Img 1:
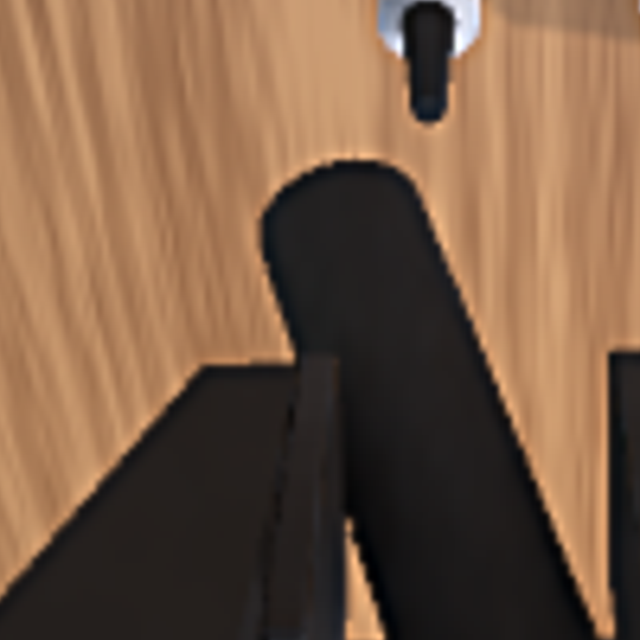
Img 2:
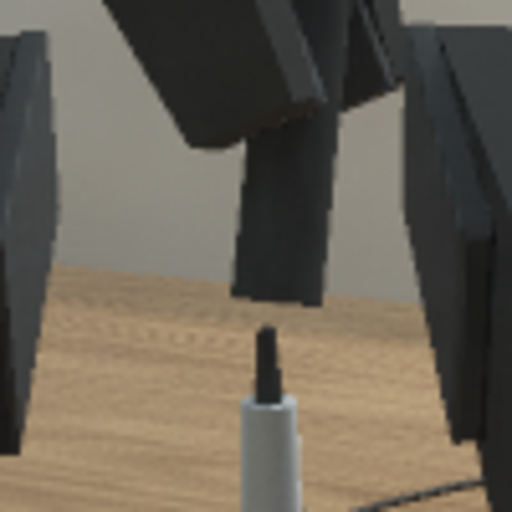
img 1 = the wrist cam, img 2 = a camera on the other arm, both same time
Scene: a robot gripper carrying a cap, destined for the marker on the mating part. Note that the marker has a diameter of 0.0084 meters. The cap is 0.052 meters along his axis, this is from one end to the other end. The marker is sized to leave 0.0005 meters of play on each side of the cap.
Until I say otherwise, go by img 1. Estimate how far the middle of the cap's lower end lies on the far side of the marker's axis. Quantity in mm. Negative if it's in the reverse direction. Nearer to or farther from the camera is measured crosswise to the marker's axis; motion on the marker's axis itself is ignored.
5.9

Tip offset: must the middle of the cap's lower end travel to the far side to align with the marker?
no

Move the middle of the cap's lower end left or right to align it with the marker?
right

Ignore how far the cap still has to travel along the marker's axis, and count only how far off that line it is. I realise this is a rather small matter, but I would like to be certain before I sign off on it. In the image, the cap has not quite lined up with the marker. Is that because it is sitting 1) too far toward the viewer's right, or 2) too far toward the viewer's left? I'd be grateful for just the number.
2

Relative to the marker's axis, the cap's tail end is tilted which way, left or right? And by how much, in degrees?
right, 15°
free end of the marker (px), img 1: (428, 111)
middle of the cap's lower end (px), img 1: (340, 222)
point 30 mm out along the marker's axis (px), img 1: (429, 423)
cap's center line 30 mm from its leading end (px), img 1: (452, 533)
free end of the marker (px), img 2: (266, 328)
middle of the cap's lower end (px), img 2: (276, 303)
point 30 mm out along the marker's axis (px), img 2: (260, 110)
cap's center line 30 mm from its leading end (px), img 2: (298, 77)
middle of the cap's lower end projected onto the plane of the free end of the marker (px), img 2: (277, 344)
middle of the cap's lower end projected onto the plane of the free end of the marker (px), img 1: (342, 170)

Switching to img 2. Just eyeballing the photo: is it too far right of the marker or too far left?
It's too far right.

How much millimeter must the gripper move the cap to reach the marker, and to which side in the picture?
1.4 mm to the left
